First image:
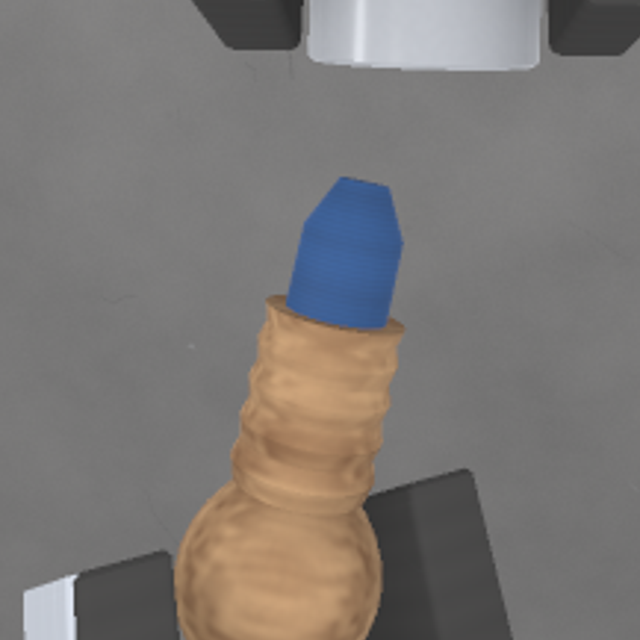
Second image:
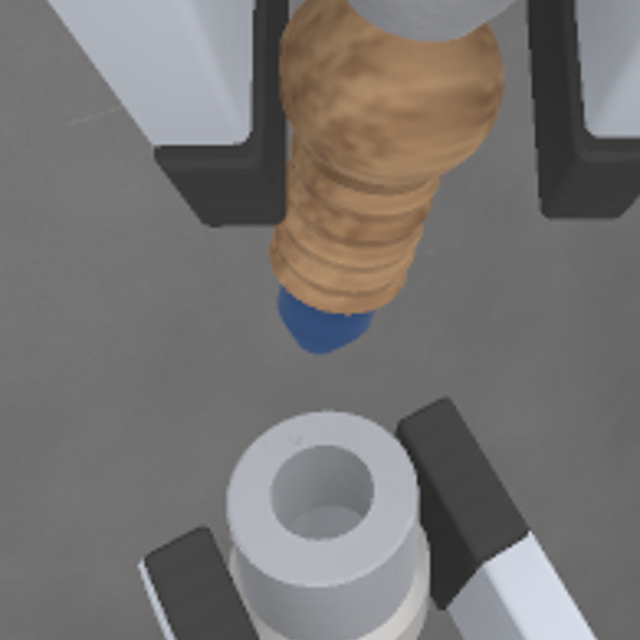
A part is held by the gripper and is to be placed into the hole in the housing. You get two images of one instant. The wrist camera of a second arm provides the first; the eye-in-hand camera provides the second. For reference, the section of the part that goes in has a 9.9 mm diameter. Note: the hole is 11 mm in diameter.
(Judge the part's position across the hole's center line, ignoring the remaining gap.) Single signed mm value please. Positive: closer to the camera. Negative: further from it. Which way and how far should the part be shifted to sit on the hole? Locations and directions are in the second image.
10.7

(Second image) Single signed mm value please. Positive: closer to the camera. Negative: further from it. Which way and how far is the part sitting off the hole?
-10.7

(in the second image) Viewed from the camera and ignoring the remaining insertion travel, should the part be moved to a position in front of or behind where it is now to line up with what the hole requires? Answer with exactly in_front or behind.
in_front

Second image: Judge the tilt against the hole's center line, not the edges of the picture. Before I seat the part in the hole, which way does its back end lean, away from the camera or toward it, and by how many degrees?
Toward the camera, by 3 degrees.

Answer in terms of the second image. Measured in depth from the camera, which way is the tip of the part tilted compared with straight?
Away from the camera

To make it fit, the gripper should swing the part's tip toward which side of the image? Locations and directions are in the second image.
Right

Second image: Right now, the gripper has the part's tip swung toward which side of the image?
Left

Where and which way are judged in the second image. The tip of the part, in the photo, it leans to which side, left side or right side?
left

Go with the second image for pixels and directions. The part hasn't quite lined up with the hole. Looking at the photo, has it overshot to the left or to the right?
It has overshot to the right.
